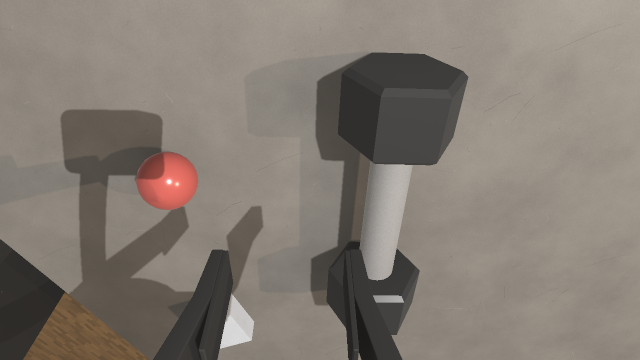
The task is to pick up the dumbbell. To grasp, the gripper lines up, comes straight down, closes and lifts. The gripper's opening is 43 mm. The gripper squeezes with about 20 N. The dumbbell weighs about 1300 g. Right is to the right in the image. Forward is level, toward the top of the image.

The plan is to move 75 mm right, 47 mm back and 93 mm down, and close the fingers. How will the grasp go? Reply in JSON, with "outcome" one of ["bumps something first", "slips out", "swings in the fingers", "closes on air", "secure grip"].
{"outcome": "bumps something first"}
